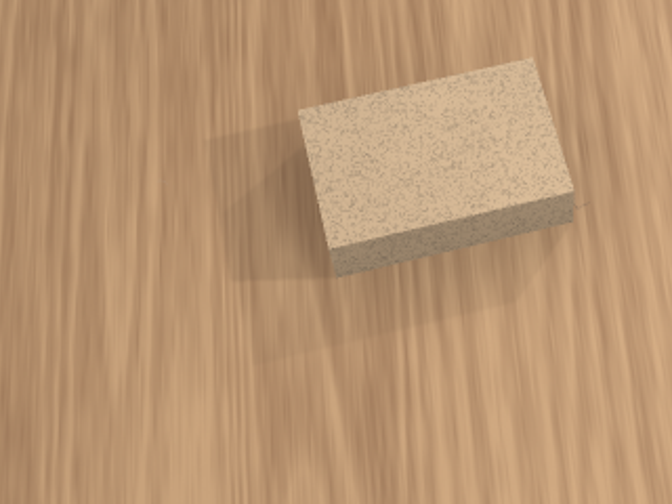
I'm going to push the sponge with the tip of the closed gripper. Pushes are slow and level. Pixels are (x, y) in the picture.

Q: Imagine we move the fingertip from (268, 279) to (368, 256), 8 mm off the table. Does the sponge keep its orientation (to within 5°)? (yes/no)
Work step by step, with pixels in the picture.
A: In the picture, it goes mostly right.
The center of mass is at (435, 166). Projected to the push's height, it's at (436, 172).
The push's line passes below the center of mass.
Pushing right, below the center of mass, turns it counterclockwise.
Answer: no
